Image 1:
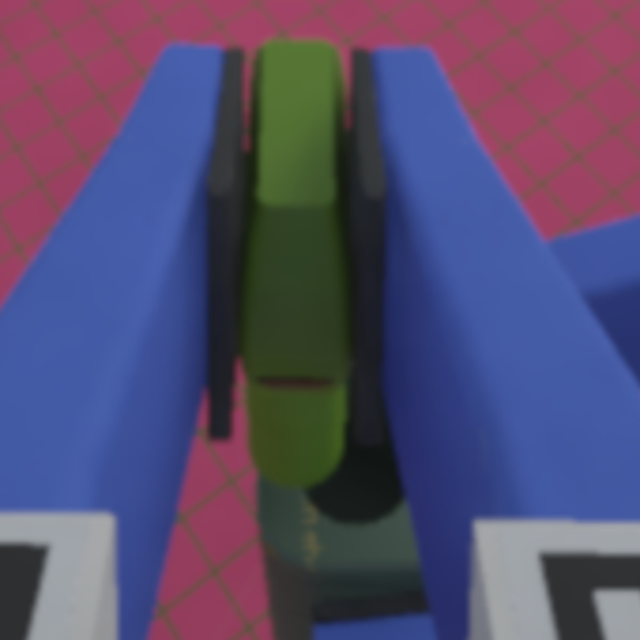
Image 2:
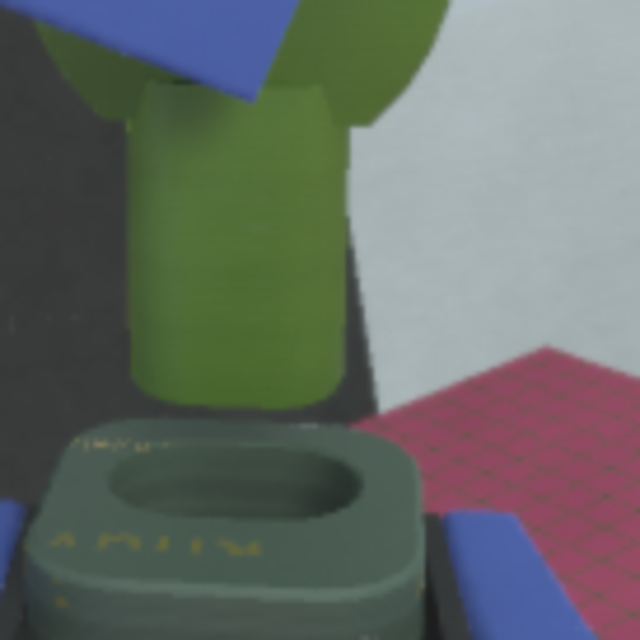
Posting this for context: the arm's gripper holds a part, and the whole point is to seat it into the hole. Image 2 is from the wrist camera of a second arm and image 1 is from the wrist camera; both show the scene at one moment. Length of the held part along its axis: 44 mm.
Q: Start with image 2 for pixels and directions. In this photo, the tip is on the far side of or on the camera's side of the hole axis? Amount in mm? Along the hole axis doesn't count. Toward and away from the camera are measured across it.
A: 6 mm to the far side
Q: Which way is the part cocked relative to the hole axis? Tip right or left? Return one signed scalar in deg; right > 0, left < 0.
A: 0
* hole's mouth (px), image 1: [353, 440]
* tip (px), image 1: [294, 418]
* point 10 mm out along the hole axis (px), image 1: [350, 383]
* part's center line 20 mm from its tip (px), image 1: [295, 295]
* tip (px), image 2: [236, 378]
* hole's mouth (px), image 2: [234, 477]
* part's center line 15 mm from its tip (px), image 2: [237, 173]
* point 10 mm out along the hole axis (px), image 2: [236, 337]
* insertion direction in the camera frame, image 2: [-0.01, 0.97, 0.26]
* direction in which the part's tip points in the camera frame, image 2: [-0.01, 0.95, 0.32]
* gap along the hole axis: 5 mm
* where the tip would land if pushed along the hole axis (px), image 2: [235, 442]
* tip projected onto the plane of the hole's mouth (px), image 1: [297, 445]
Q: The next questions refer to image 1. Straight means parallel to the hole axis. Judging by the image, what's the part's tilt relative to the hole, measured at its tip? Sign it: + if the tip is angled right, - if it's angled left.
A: -3°
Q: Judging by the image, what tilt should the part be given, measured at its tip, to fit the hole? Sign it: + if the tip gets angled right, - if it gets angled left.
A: 3°
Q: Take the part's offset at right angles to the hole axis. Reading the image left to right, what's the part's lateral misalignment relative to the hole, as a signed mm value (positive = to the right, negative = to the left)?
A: -6 mm
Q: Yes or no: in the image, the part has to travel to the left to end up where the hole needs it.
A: No
